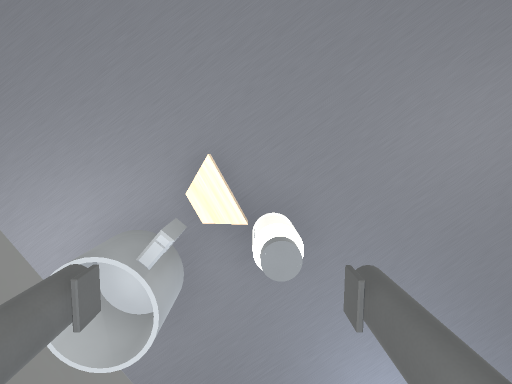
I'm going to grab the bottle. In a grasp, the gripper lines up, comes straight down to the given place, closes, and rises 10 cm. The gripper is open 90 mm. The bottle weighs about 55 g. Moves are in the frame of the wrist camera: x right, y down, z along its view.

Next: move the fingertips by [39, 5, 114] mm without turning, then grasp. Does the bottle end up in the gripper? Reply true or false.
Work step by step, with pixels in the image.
Open fingertips: [230, 245] and [352, 246]
Their height above the table: 55 mm
Way in: clear.
The fingers overlap it by 23 mm from their tips.
Width at the pads: 37 mm
Once gripped, the pads press on it about 30° from head-on.
Weight: about 55 g
Center of mass: [276, 243], 4 mm horizontally from the middle of where it's gripped
The pads can hold that.
Answer: true

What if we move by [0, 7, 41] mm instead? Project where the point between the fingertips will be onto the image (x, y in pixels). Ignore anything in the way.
[231, 276]

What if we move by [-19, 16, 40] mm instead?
[193, 295]
